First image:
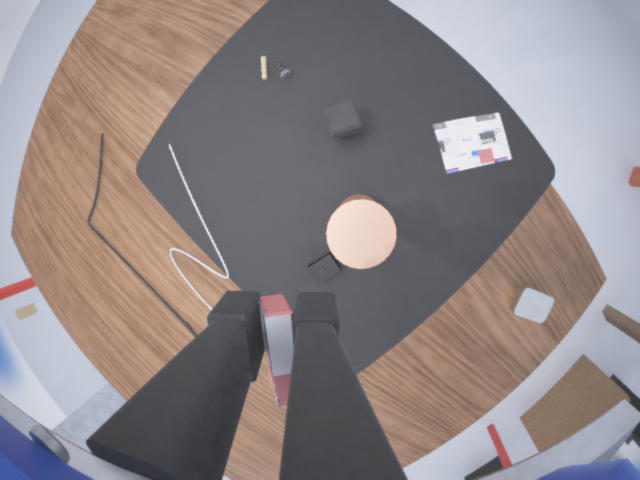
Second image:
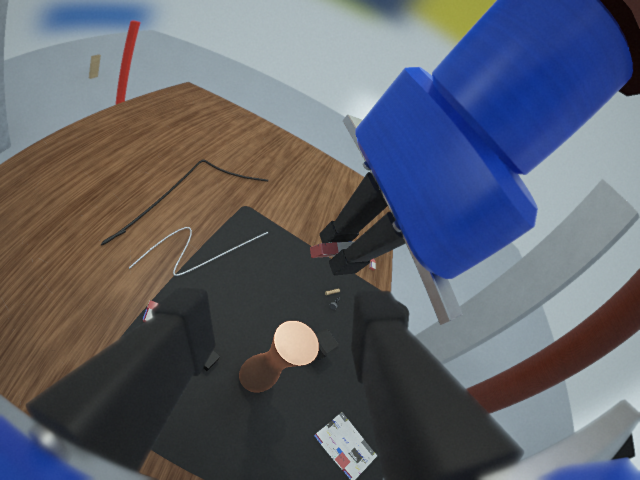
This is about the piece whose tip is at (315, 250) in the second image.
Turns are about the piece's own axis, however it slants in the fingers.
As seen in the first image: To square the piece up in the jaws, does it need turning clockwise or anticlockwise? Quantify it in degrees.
18° clockwise
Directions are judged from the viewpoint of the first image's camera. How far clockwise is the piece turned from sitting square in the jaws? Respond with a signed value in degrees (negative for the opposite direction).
-18
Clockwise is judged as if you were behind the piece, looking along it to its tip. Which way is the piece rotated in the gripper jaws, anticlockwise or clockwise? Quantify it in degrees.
18° anticlockwise
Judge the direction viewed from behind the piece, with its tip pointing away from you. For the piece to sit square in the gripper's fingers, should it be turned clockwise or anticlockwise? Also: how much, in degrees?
18° clockwise
